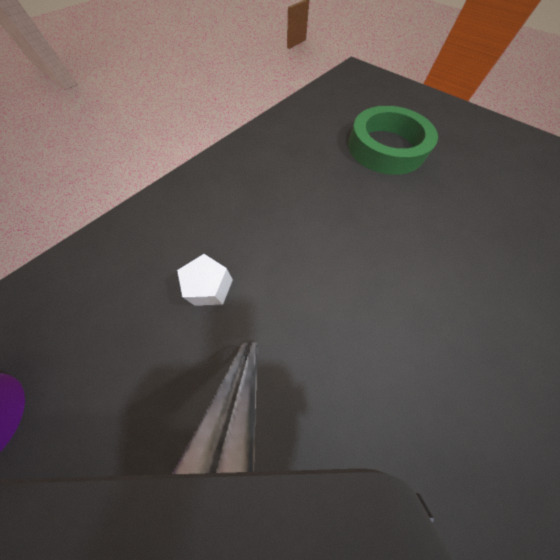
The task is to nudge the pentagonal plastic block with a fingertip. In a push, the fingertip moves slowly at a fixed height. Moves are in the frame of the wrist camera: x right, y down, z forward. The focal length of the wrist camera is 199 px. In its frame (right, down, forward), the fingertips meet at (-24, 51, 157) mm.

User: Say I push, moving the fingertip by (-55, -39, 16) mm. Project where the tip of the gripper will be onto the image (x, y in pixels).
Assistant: (190, 293)

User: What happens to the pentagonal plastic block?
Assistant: It slides, and turns clockwise by about 20° (seen from above).
